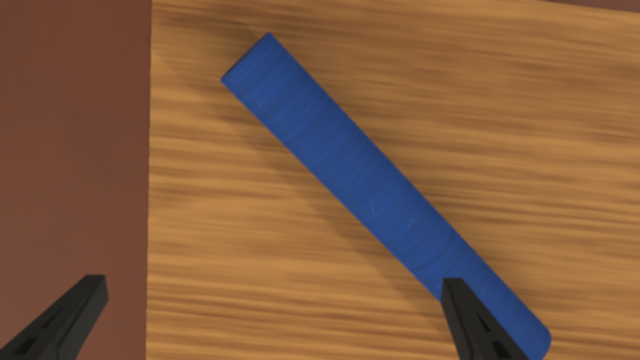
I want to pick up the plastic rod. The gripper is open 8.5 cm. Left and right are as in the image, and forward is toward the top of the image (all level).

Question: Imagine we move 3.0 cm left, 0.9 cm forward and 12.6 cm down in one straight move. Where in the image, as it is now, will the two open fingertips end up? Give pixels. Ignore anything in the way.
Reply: (127, 118) and (321, 120)

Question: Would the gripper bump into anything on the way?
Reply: Yes.
